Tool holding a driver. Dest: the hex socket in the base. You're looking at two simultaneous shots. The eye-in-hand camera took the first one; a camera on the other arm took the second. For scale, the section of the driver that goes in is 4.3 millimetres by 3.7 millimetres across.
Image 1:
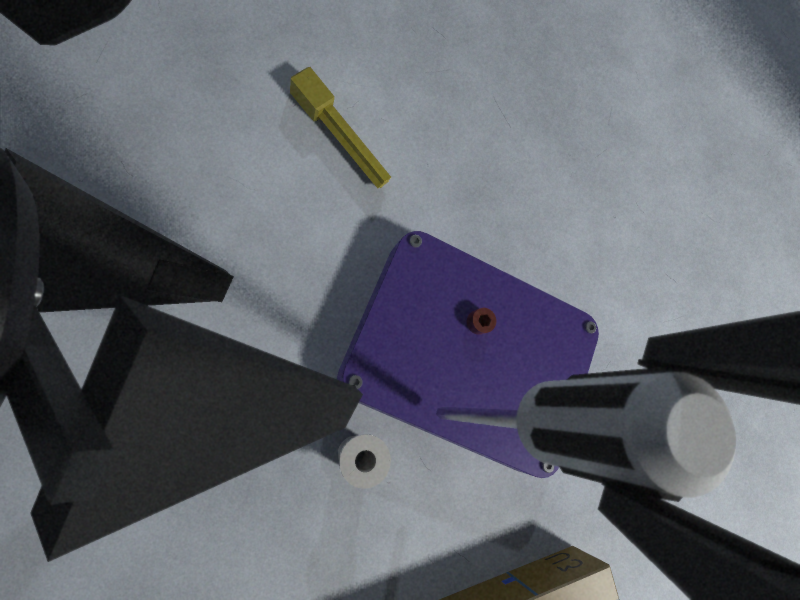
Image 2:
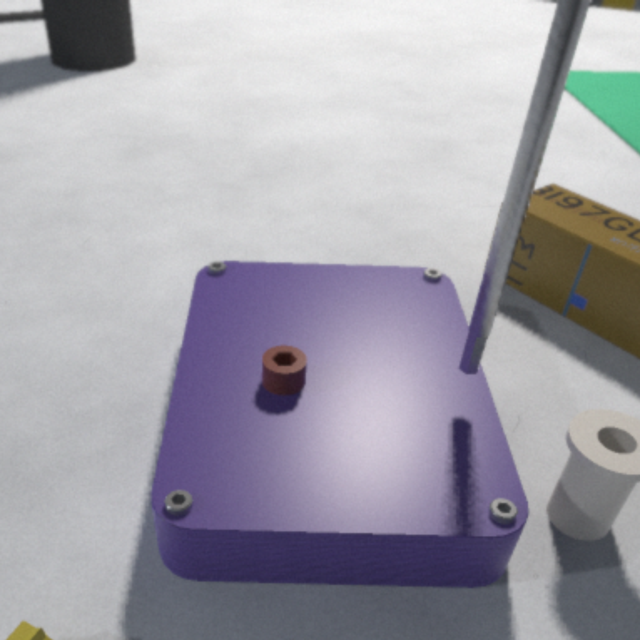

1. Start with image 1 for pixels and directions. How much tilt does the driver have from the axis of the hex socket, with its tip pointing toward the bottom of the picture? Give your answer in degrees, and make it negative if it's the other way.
1
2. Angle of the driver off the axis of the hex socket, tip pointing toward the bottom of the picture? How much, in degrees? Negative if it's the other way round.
1
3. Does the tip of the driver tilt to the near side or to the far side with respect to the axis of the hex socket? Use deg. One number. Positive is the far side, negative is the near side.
1
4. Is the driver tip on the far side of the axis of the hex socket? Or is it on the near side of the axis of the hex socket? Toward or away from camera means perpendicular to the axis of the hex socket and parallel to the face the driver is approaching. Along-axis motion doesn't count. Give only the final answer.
near side
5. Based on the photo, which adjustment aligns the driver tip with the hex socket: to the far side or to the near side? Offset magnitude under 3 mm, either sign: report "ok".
far side
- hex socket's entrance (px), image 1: (484, 320)
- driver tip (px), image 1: (441, 412)
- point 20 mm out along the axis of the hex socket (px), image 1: (508, 312)
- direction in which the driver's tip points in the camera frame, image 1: [-0.22, 0.19, 0.96]
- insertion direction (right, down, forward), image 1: [-0.25, 0.17, 0.95]
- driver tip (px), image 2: (468, 369)
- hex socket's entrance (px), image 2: (284, 358)
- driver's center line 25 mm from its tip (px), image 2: (498, 265)
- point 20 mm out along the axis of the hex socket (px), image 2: (287, 277)
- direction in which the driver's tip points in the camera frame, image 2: [-0.03, 0.72, 0.69]
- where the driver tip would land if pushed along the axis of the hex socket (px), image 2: (466, 375)
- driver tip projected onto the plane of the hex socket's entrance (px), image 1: (439, 412)
